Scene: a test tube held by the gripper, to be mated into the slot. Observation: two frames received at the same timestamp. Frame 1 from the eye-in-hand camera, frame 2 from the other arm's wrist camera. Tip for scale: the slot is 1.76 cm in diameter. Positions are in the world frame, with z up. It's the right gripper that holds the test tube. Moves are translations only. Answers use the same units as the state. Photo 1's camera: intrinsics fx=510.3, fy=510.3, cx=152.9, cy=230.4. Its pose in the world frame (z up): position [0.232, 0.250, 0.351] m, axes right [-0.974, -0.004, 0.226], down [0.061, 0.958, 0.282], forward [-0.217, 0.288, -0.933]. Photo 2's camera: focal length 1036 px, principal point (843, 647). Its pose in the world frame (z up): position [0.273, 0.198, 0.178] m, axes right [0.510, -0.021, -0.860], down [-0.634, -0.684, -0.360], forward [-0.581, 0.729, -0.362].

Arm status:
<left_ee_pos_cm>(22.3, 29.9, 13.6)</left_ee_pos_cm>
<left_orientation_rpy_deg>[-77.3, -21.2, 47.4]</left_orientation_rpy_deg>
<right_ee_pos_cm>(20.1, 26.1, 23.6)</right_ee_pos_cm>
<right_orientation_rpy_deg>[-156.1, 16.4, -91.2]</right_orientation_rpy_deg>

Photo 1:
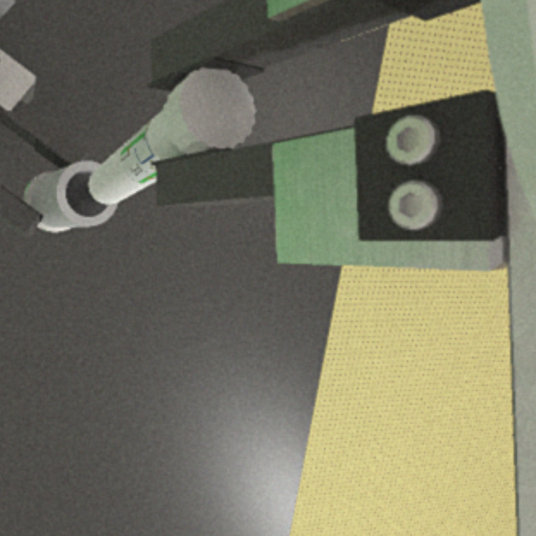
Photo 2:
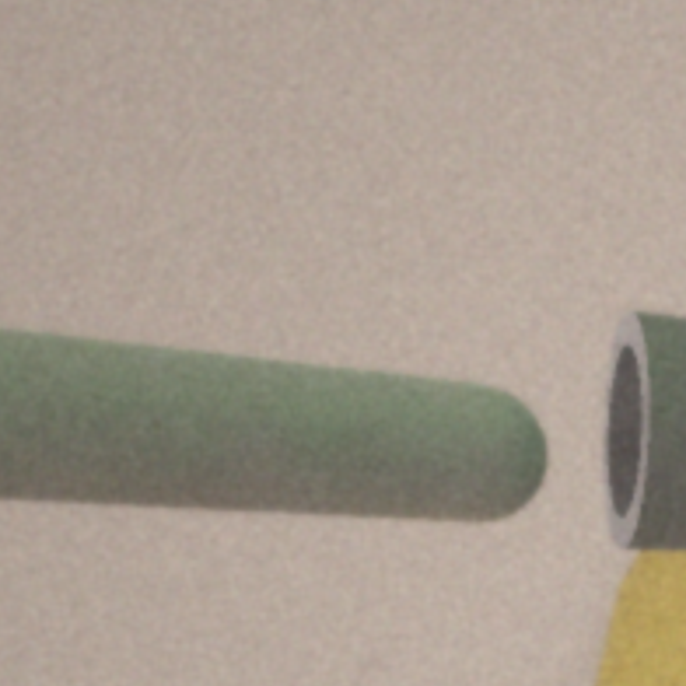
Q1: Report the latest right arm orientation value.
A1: [-156.1, 16.4, -91.2]
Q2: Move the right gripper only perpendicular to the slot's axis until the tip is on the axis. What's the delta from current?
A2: (0.3, 0.1, 0.1)
